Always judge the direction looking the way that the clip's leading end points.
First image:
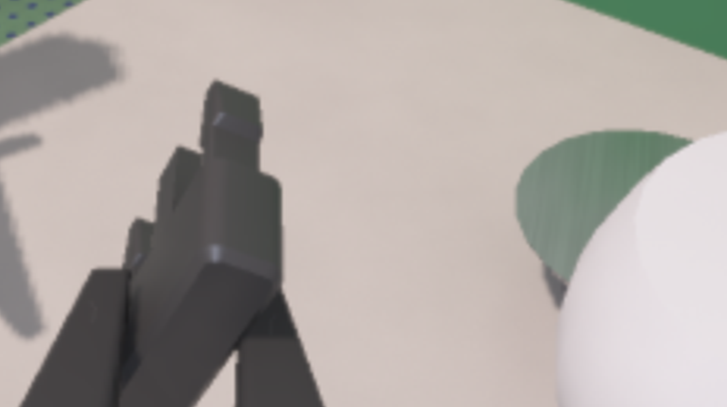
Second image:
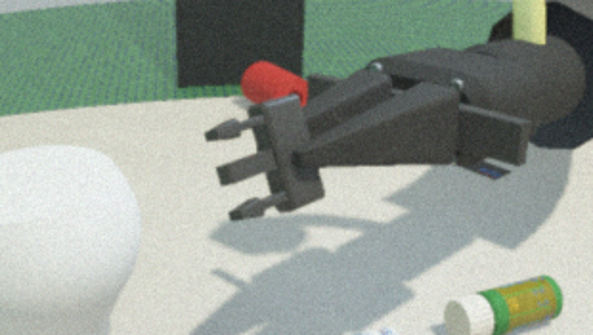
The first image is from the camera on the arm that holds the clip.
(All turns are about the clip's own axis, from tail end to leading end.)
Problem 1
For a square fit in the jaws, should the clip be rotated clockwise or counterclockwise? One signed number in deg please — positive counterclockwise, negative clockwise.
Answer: 21

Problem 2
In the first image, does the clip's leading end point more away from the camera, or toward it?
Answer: Away
